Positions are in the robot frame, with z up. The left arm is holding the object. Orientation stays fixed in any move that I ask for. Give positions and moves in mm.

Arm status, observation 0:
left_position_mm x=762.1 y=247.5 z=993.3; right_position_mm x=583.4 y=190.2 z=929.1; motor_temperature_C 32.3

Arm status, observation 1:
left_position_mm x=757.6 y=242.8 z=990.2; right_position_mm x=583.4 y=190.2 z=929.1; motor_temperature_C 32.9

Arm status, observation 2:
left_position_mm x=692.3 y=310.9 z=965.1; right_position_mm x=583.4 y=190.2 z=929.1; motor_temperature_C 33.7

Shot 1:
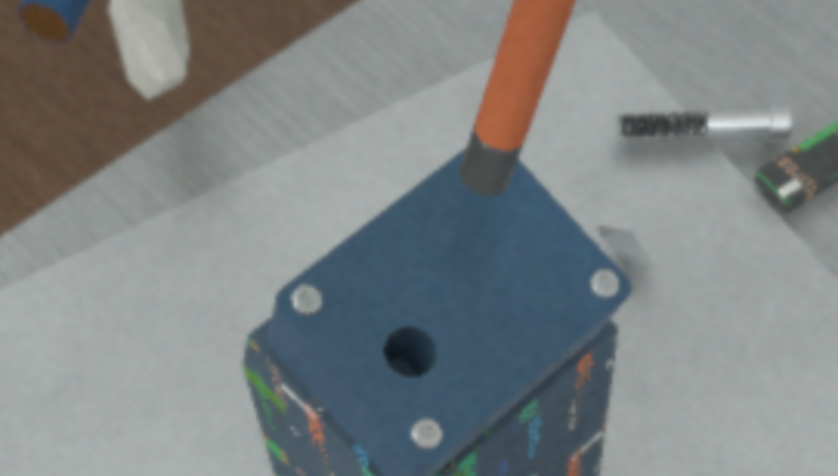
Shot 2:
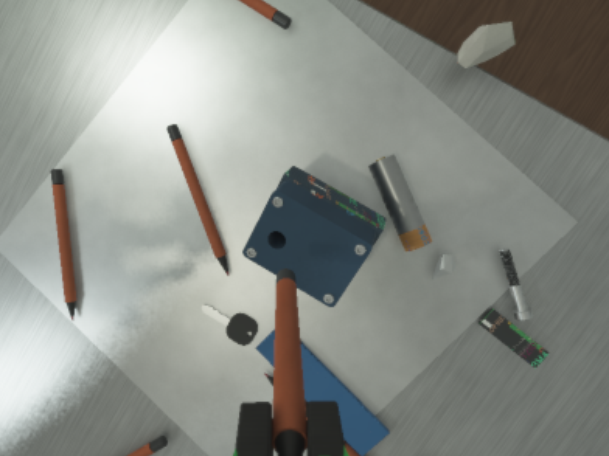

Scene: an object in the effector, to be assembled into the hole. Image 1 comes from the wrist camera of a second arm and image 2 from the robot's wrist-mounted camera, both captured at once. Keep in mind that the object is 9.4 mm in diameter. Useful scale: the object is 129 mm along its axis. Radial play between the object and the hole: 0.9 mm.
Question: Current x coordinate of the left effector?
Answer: 692.3 mm
